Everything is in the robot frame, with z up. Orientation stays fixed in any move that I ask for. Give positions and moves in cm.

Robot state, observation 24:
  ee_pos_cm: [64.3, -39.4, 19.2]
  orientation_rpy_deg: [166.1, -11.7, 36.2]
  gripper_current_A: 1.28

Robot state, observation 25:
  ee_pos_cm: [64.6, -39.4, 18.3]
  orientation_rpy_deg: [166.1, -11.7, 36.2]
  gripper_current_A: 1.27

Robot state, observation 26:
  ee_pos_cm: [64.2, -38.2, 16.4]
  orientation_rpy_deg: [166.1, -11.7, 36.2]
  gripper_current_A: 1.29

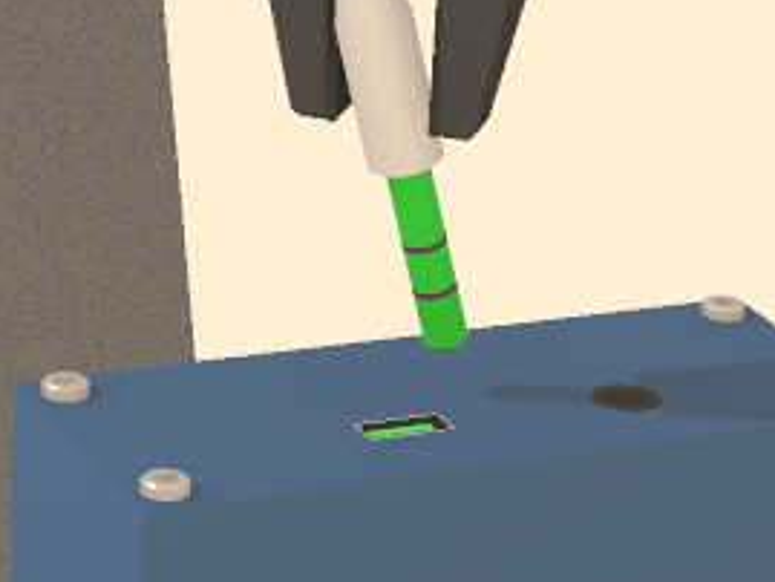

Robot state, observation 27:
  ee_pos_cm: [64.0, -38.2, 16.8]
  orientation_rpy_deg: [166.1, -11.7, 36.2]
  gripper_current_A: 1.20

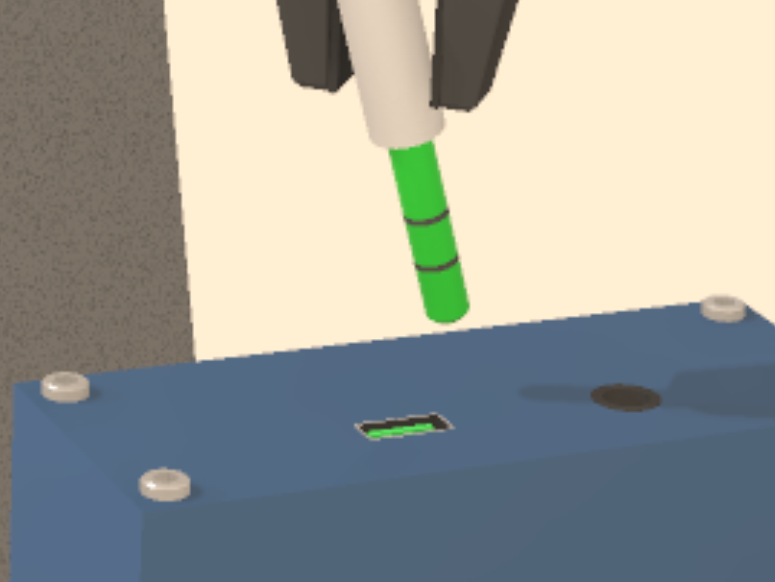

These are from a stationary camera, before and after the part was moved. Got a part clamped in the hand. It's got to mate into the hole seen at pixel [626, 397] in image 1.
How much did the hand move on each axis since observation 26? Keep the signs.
[-0.2, 0.0, 0.4]
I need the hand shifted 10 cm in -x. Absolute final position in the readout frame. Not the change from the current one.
[54.0, -38.2, 16.8]
